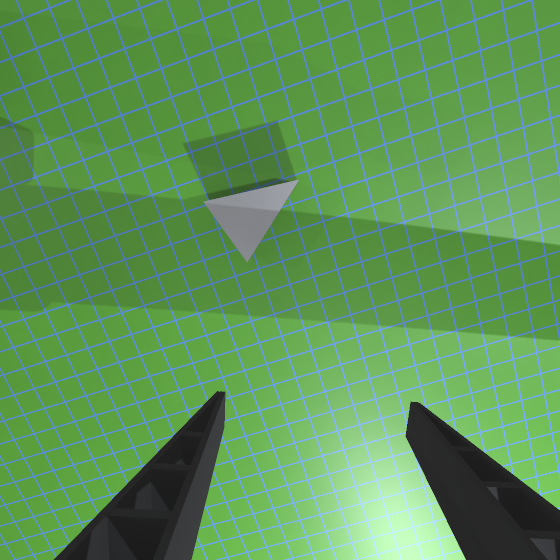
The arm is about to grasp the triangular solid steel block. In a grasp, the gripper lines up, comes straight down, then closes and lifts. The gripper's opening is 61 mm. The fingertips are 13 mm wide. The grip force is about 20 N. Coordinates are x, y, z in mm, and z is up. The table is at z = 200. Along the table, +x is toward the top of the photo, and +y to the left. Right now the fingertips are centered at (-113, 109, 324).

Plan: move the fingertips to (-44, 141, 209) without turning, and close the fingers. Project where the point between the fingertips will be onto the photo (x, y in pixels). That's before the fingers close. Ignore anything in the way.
(250, 208)

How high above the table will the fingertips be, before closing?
9 mm

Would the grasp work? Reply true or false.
true

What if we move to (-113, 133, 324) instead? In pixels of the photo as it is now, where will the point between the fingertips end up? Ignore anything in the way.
(246, 413)

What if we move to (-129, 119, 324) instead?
(288, 455)

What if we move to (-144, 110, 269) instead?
(303, 405)

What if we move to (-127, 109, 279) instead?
(306, 385)

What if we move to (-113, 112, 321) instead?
(307, 408)

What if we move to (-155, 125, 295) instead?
(273, 460)

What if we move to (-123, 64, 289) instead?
(411, 387)

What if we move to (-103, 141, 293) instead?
(233, 348)
